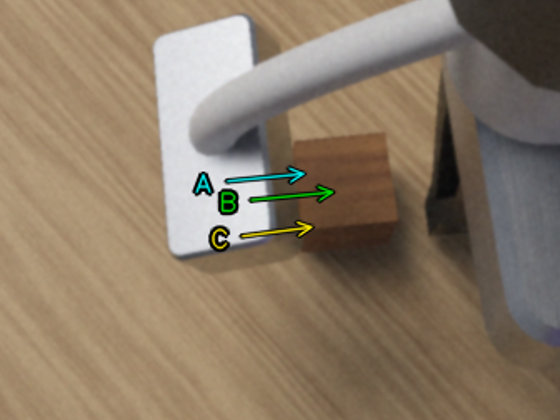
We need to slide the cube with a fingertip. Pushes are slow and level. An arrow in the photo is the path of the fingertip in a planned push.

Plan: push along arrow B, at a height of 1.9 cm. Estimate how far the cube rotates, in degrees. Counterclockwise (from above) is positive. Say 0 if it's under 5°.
0

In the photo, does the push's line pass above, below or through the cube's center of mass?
Through it

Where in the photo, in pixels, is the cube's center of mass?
[342, 193]
